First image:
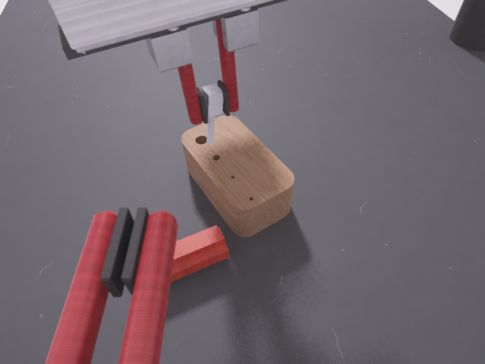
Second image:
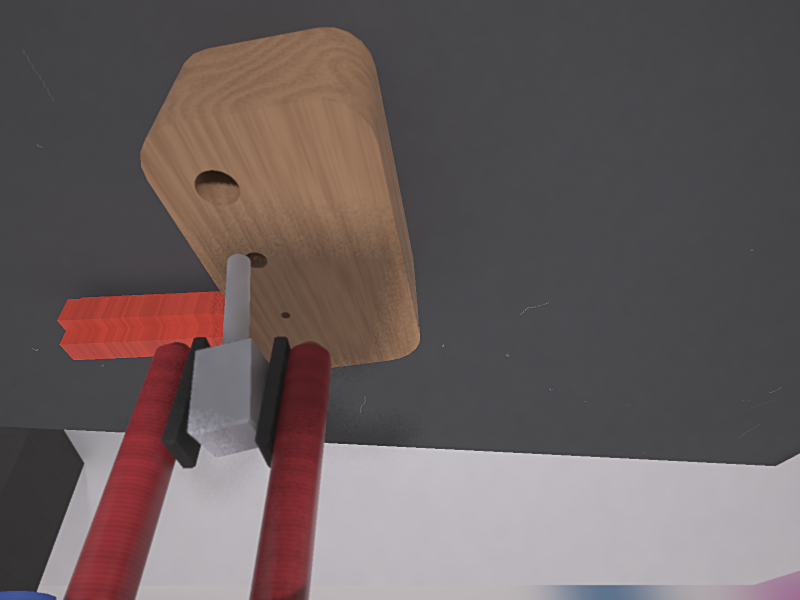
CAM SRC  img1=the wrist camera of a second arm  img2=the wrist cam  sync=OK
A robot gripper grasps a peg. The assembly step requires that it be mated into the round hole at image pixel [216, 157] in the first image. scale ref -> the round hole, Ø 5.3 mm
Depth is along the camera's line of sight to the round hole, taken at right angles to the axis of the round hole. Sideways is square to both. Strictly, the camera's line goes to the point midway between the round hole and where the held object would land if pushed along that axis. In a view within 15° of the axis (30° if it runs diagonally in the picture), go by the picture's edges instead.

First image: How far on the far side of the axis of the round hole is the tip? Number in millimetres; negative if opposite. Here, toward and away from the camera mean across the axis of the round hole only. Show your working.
The first image: tip at [210, 142], round hole at [216, 157]
The second image: tip at [239, 262], round hole at [256, 260]
Let g be the gap along the axis, d the offset away from the first image's camera, and s the offset to the right in the first image
s ≈ -2.9 mm
In the first image it looks 10.8 mm out along the axis: 0.7 g + 0.72 d + 0.01 s = 10.8
In the second image it looks 1.1 mm out along the axis: 0.72 g - 0.69 d - 0.05 s = 1.1
Solving: g = 8.1 mm, d = 7.1 mm
=> +7.1
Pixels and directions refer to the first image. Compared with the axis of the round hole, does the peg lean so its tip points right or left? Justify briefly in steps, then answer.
Tip at [210, 142]
30 mm back along its center line: [211, 104]
If it were straight, that would be at [205, 106]
The difference has a component of 6.3 px right
At about 1.65 px/mm, that's 6.3 / 1.65 = 3.8 mm
Its rear end leans asin(3.8 / 30) = 7° that way, so its tip points left
=> left
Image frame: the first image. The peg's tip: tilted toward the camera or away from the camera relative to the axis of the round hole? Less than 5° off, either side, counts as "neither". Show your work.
Tip at [210, 142]
30 mm back along its center line: [211, 104]
If it were straight, that would be at [205, 106]
The difference has a component of 1.1 px away from the camera
At about 1.02 px/mm, that's 1.1 / 1.02 = 1.1 mm
Its rear end leans asin(1.1 / 30) = 2° that way, so its tip points toward the camera
=> neither
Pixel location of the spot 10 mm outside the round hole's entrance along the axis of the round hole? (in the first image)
[215, 147]
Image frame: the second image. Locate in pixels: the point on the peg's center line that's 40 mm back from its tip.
[232, 434]
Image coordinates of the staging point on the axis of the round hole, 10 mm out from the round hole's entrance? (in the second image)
[249, 292]
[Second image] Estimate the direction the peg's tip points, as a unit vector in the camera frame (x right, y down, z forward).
[-0.17, -0.75, 0.64]
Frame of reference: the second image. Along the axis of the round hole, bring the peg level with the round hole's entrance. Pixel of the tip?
[244, 236]
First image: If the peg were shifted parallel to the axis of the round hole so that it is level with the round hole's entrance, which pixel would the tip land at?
[211, 150]
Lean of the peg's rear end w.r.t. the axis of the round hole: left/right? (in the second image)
right
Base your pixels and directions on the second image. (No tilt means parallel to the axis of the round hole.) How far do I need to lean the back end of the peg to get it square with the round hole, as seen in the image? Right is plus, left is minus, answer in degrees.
-7°
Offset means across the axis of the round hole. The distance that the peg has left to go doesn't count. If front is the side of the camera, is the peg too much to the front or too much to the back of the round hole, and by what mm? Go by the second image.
Too much to the front, 6.9 mm.
